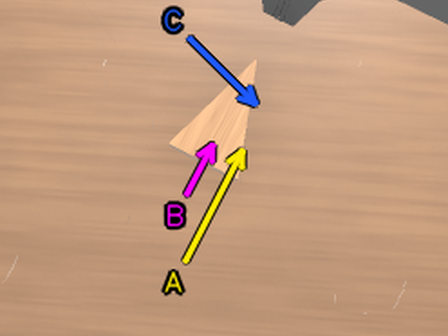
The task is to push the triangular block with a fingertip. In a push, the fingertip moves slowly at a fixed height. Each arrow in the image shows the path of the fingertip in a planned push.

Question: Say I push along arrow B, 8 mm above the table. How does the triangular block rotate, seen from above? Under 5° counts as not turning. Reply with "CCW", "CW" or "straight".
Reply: straight

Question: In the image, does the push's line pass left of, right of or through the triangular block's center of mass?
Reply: Through it

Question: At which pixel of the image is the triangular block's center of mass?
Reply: [220, 128]

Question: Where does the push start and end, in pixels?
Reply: From [186, 194] to [212, 145]
